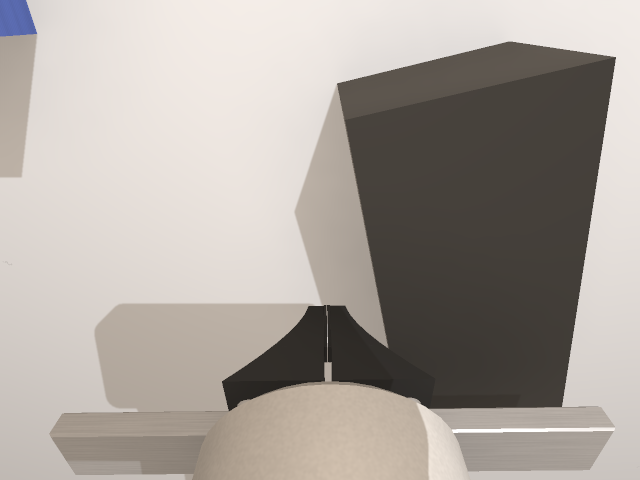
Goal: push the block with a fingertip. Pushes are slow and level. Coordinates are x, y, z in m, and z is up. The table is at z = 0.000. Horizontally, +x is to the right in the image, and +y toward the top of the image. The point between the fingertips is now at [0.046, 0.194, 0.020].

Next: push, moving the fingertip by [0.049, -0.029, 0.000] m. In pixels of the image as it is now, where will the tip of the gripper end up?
[456, 370]

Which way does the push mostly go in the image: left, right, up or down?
right

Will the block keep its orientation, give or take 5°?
No.

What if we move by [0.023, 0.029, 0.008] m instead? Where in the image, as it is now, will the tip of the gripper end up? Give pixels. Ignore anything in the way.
[407, 253]

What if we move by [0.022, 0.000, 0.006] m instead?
[394, 324]

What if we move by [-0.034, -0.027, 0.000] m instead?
[236, 367]
